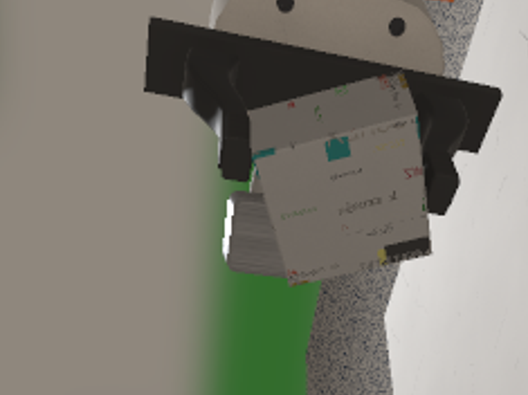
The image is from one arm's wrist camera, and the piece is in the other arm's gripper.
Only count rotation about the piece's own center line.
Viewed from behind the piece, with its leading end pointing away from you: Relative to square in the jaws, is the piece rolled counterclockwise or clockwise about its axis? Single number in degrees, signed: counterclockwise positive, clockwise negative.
-26
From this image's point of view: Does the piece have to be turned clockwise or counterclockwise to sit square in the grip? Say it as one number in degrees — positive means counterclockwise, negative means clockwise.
-26
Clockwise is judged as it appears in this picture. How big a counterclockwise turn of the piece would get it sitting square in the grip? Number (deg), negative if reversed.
-26
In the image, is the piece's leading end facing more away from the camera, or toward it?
toward
